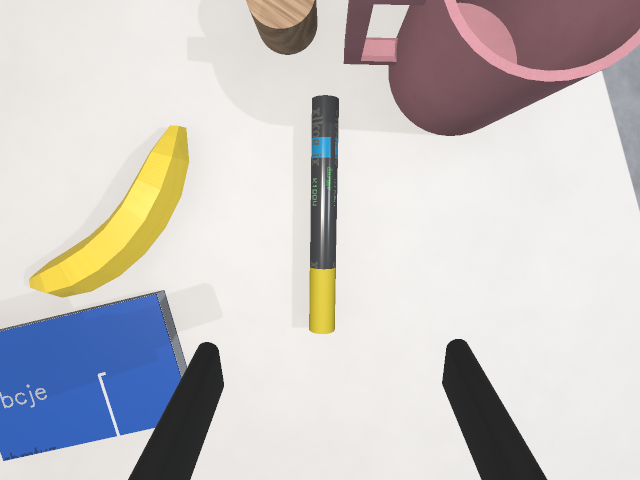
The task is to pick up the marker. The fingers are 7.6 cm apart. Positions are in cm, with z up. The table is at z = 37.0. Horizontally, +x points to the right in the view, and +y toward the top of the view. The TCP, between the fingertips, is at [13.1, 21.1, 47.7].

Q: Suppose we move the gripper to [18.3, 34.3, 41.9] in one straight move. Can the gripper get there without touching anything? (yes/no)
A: no

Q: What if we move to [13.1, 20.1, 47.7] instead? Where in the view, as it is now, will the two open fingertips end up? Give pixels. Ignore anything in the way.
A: [223, 391] and [441, 389]

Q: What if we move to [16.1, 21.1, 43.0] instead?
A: [316, 320] and [476, 318]

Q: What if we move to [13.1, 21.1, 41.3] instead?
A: [259, 308] and [404, 306]

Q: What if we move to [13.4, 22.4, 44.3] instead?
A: [252, 301] and [426, 299]
